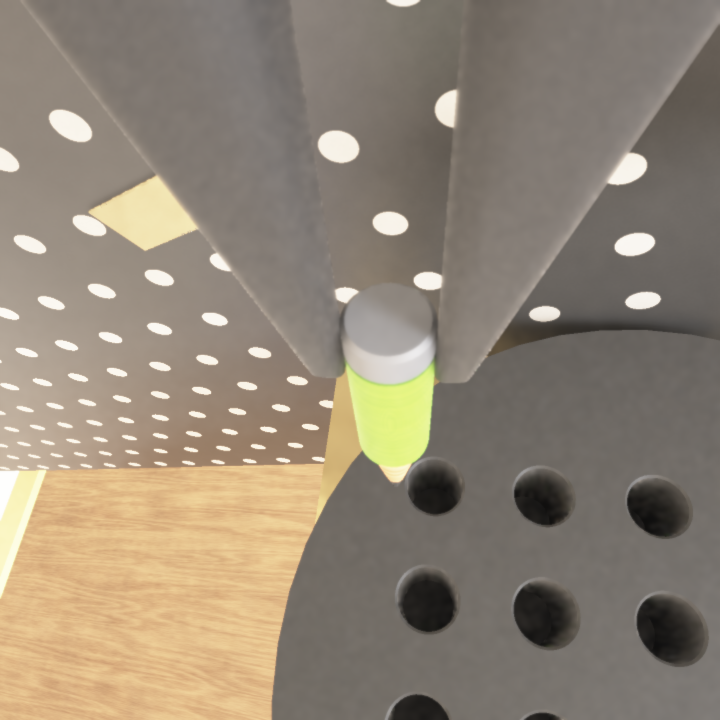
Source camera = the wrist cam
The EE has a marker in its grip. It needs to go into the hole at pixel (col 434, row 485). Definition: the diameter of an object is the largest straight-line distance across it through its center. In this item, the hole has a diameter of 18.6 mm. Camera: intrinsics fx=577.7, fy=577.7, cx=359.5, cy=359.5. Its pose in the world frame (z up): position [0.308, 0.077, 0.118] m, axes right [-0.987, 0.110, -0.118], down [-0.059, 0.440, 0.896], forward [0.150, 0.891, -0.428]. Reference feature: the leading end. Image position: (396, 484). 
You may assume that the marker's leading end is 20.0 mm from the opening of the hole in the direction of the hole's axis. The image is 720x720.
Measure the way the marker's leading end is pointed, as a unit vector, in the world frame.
[0.03, 1.00, 0.08]
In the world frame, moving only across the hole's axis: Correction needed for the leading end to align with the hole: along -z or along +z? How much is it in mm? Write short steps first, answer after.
Move right ≈ 11.9 mm, along [-0.99, 0.00, -0.12]
Move toward the bottom of the picture ≈ -4.1 mm, along [-0.12, 0.00, 0.99]
z: 11.9 × -0.12 + -4.1 × 0.99 = -5.5 mm
So: -z, 5.5 mm
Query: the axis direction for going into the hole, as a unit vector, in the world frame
[0.00, 1.00, 0.00]
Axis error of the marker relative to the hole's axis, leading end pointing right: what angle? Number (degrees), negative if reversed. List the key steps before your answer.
Leading end at (396, 484)
50 mm back along its center line: (392, 413)
If it were straight, that would be at (384, 428)
The difference has a component of 8.9 px right
At about 4.42 px/mm, that's 8.9 / 4.42 = 2.0 mm
Its tail end leans asin(2.0 / 50) = 2° that way, so its leading end points left
So: -2
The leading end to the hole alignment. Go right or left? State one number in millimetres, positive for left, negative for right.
-11.9
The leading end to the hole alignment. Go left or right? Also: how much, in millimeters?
Right, 11.9 mm
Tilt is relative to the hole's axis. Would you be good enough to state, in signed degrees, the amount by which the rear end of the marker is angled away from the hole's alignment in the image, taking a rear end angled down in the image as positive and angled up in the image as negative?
-4°
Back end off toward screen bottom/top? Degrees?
Toward screen top, 4°
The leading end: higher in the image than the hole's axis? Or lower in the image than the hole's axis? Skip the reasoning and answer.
Lower
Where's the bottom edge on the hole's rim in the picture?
(436, 513)
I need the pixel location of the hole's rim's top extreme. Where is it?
(433, 458)
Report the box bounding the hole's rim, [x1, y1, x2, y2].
[406, 458, 462, 513]
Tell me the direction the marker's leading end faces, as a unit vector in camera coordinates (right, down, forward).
[0.07, 0.51, 0.86]
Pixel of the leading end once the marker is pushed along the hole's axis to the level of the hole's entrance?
(399, 499)
